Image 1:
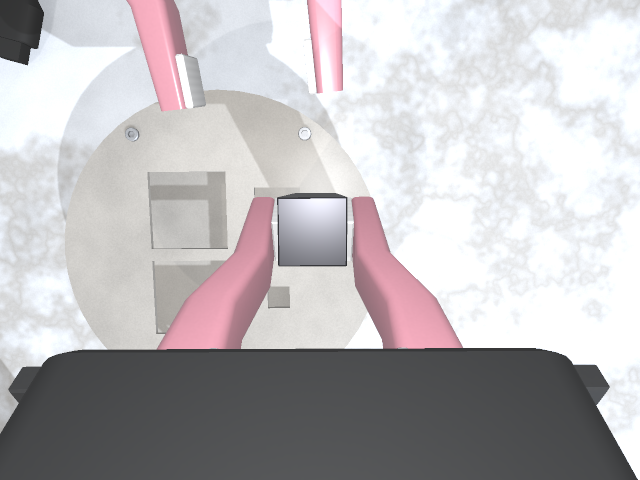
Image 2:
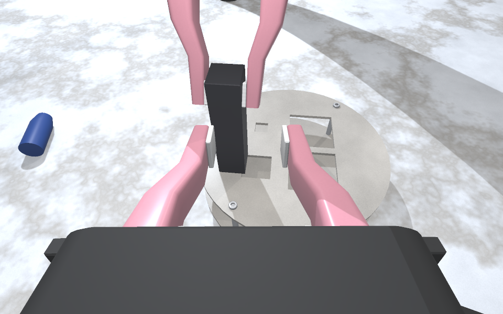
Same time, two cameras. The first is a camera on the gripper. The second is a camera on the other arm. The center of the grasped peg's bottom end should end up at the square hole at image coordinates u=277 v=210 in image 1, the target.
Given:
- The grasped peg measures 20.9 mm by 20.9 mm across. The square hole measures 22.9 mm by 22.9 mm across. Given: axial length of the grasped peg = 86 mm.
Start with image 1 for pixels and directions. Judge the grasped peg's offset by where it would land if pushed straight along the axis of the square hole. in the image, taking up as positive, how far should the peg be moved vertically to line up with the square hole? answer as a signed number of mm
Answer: +2 mm
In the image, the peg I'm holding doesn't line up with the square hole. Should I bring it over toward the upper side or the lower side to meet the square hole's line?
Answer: upper
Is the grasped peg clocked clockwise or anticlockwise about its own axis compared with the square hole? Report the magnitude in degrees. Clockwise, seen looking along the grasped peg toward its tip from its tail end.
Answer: 0 degrees
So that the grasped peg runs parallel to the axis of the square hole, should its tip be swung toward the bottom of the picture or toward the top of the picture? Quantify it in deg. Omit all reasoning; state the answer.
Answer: 0 degrees
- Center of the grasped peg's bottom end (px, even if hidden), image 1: (315, 213)
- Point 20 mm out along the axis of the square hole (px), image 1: (272, 212)
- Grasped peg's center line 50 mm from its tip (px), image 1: (314, 222)
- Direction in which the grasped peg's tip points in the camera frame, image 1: [0.00, -0.13, 0.99]
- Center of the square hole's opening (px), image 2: (256, 166)
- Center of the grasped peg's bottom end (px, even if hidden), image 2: (234, 162)
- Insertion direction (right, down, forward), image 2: [0.01, 0.63, 0.77]
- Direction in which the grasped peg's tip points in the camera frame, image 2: [0.01, 0.63, 0.77]
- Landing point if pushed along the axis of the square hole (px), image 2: (234, 163)
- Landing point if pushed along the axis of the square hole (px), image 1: (315, 213)
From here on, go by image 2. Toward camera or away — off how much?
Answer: 5 mm away from the camera.
